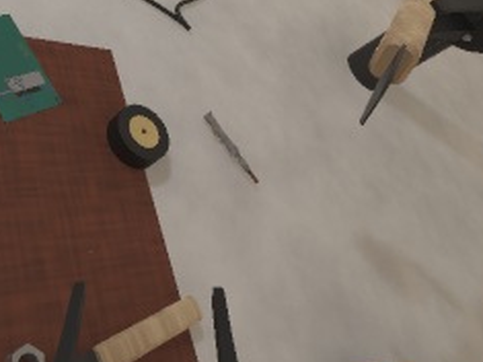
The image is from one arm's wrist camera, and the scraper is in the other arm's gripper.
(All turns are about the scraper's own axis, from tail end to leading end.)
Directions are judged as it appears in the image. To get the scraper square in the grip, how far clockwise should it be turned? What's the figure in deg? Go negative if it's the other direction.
23
